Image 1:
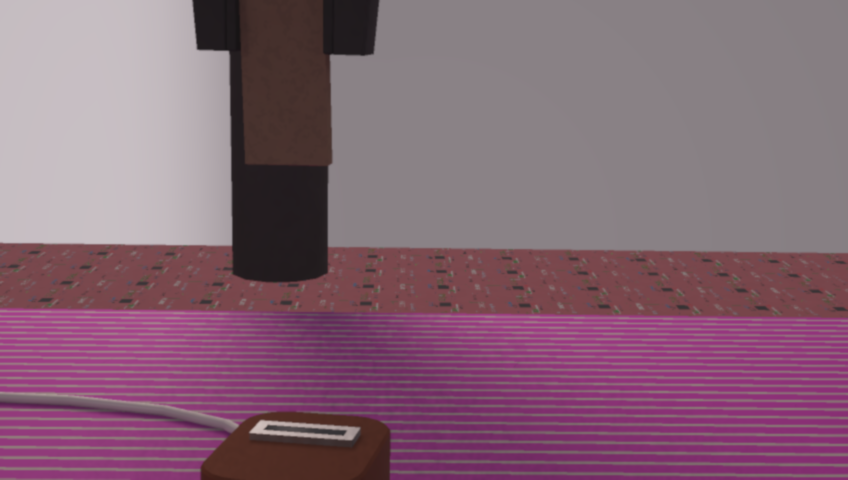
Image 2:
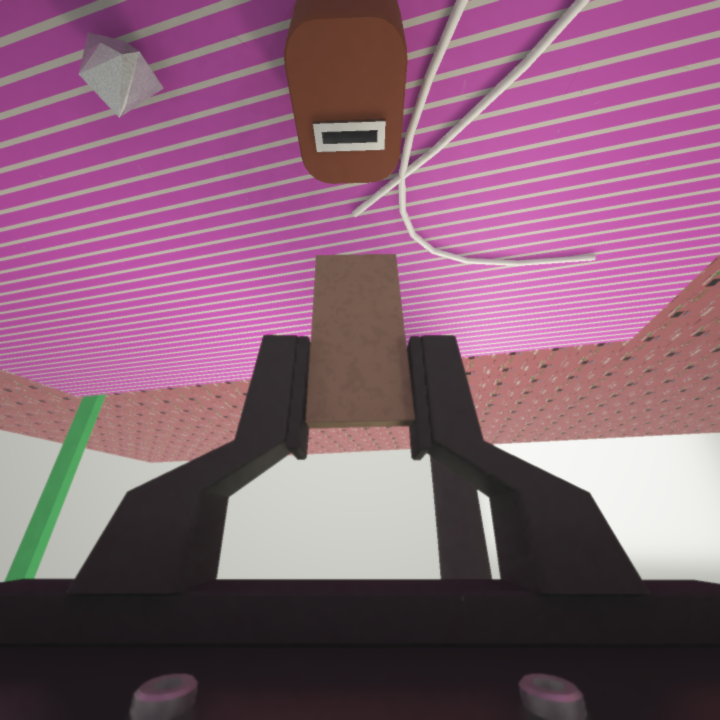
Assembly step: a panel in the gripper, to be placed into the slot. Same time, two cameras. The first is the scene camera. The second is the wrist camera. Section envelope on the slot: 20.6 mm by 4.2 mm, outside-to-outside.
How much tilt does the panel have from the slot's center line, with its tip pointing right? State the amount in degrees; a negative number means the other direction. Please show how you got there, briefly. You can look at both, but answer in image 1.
Tip at (288, 164)
30 mm back along its center line: (285, 35)
If it were straight, that would be at (288, 35)
The difference has a component of 3.2 px left
At about 4.36 px/mm, that's 3.2 / 4.36 = 0.7 mm
Its rear end leans asin(0.7 / 30) = 1° that way, so its tip points right
Answer: +1
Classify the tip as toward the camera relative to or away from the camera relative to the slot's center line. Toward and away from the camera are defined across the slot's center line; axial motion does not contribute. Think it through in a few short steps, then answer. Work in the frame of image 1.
Image 1: tip at (288, 164), slot at (305, 430)
Image 2: tip at (356, 259), slot at (349, 137)
Let g be the gap along the axis, d the offset away from image 1's camera, and s the offset to the right in image 1
s ≈ -3.7 mm
In image 1 it looks 62.1 mm out along the axis: 0.95 g + 0.33 d = 62.1
In image 2 it looks 25.8 mm out along the axis: 0.46 g + 0.84 d + 0.3 s = 25.8
Solving: g = 67.0 mm, d = -4.6 mm
Answer: Toward
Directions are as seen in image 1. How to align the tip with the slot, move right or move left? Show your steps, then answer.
Tip at (288, 164), slot at (305, 430)
Gap along the axis ≈ 67.2 mm
Pushed straight in, it lands at (290, 436)
Its miss has a component of 15.1 px left
Scale that way ≈ 4.07 px/mm
Offset = 15.1 / 4.07 = 3.7 mm
Answer: Right
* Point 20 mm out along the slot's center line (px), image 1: (305, 352)
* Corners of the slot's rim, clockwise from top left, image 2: (321, 131), (377, 129), (377, 142), (322, 144)
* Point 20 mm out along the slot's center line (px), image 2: (349, 169)
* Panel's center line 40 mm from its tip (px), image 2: (359, 405)
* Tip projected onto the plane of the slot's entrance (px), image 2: (355, 120)
